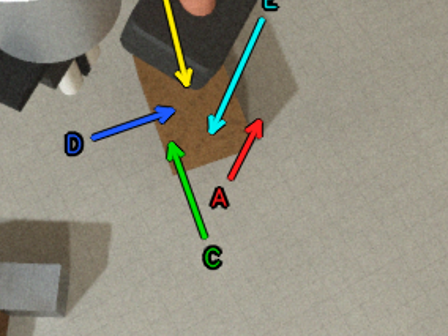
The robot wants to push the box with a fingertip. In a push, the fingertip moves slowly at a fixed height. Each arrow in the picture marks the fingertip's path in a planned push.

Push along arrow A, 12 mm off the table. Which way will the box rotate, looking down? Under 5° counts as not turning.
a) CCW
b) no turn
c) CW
a

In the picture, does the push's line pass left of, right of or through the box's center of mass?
Right of it

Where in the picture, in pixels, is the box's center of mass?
(191, 103)

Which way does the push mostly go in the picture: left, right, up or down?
up

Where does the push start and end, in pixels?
From (230, 177) to (259, 122)
